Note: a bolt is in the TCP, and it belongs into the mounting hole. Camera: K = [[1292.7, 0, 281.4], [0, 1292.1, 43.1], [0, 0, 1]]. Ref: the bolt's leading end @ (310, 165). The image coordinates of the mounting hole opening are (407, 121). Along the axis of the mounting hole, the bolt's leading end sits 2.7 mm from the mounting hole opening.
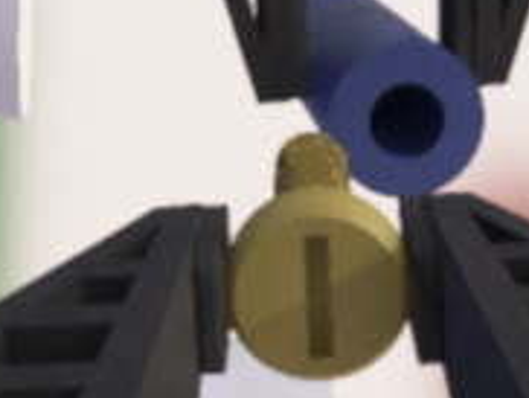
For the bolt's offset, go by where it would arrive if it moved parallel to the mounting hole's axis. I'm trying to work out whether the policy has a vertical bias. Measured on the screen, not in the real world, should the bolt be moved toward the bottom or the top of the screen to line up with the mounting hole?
Top
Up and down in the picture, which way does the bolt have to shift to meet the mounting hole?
Up
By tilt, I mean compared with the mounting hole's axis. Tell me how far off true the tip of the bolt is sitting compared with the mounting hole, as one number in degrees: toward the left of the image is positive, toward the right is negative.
-7°
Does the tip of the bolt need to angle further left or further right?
Further left
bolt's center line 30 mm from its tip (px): (316, 266)
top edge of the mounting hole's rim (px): (407, 83)
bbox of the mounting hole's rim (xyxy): [368, 83, 445, 159]
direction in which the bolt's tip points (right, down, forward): [0.00, -0.19, 0.98]
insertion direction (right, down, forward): [-0.12, -0.18, 0.98]
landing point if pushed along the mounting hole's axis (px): (307, 158)
